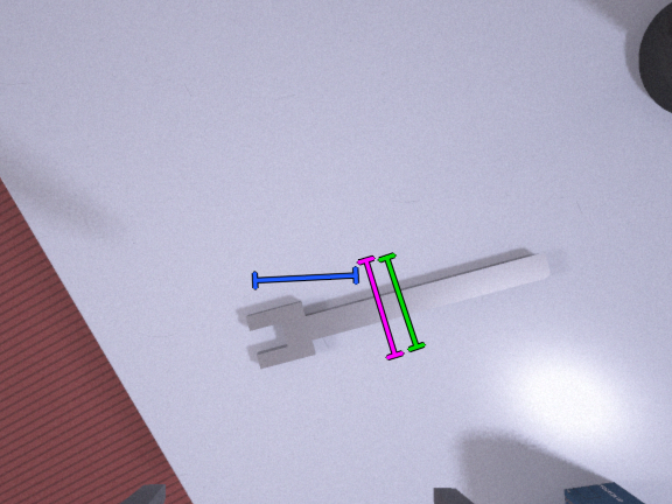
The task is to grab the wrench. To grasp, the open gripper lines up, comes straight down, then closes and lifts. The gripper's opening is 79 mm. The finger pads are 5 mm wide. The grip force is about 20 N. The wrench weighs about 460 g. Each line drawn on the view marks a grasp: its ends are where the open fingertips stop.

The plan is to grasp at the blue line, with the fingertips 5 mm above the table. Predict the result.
The fingers miss it, and close on air.
